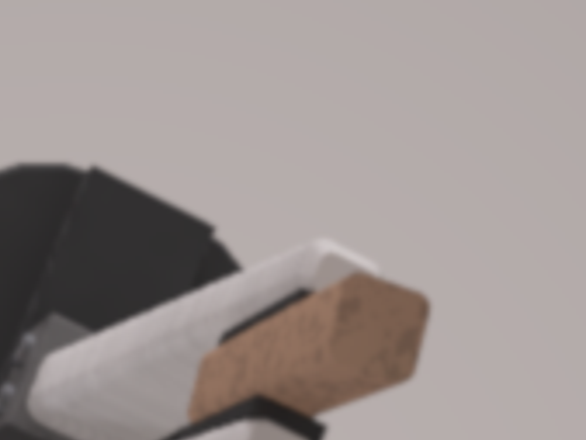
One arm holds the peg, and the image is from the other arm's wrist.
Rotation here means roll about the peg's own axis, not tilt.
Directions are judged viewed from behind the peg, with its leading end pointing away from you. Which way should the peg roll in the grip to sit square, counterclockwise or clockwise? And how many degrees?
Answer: Counterclockwise, 8°
